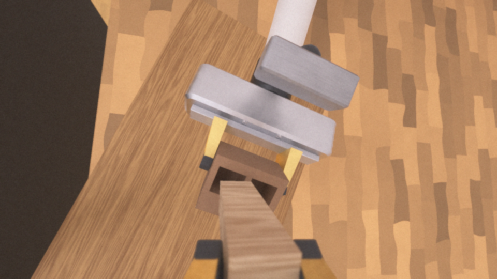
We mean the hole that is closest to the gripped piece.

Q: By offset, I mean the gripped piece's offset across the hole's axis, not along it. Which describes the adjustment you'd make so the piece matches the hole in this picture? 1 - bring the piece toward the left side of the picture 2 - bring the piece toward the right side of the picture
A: 1
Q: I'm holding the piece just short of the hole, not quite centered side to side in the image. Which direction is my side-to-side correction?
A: Leftward.
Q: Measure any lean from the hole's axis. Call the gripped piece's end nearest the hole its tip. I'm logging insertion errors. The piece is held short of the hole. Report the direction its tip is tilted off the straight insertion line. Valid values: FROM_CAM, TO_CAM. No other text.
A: FROM_CAM
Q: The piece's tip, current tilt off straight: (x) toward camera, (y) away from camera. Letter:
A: y
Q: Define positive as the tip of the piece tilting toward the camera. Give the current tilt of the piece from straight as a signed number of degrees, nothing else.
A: -11.7
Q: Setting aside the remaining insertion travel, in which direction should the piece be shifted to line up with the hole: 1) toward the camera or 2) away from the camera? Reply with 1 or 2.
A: 1
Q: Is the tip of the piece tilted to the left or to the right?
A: The tip is tilted to the left.
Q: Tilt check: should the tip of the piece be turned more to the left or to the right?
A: right
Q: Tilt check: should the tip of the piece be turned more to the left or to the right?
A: right
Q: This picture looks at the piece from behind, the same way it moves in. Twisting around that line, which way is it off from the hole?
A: Counterclockwise.
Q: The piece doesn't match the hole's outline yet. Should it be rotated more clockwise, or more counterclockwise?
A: It should be rotated more clockwise.
